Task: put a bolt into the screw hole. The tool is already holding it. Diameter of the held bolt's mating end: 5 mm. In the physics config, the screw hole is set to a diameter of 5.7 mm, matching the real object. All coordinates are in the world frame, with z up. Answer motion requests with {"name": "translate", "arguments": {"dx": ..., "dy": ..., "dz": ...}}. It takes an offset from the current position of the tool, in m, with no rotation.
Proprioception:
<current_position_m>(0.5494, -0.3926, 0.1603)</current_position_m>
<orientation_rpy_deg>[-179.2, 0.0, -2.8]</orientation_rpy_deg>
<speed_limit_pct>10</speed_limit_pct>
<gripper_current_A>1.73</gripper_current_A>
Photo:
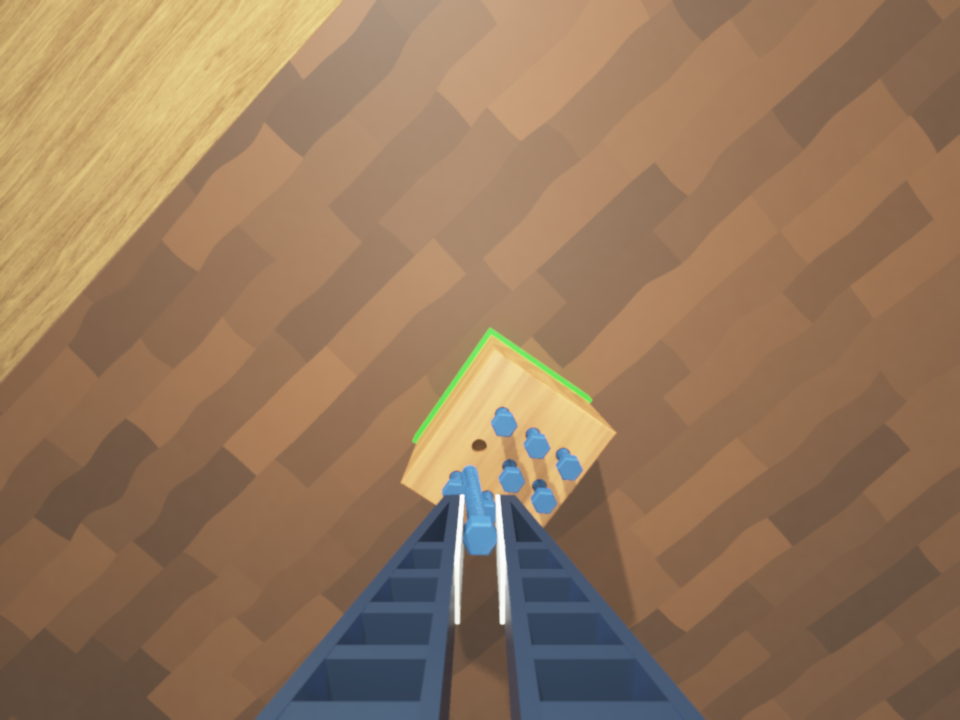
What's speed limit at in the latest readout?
10%
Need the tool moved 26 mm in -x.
{"name": "translate", "arguments": {"dx": -0.0260, "dy": 0.0000, "dz": 0.0000}}
